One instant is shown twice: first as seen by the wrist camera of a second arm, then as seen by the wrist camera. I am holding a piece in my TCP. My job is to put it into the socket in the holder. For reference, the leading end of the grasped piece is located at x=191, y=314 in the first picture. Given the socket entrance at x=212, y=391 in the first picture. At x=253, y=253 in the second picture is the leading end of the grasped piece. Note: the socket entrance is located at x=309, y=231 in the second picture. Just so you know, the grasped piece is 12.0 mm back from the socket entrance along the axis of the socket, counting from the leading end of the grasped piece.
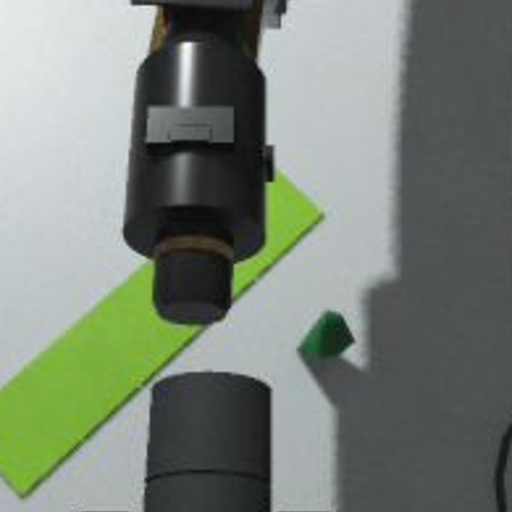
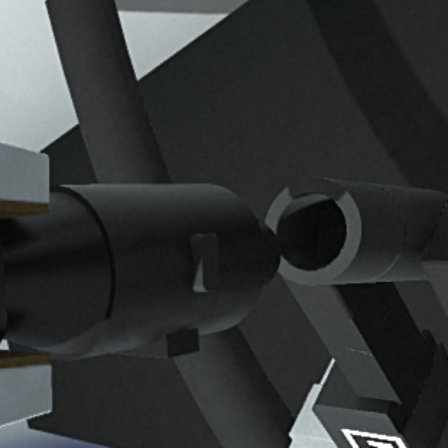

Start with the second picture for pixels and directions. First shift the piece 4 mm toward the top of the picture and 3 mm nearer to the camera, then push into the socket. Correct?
No. Tilt the piece's rear end 3° toward the top of the picture, pivoting on its tip. Then make that move, and slide it straight in.
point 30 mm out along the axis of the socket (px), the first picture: x=217, y=229
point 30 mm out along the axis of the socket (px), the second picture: x=201, y=228
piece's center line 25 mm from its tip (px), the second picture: x=154, y=263
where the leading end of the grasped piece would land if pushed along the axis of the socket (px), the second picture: x=292, y=253
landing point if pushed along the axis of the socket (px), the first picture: x=188, y=384
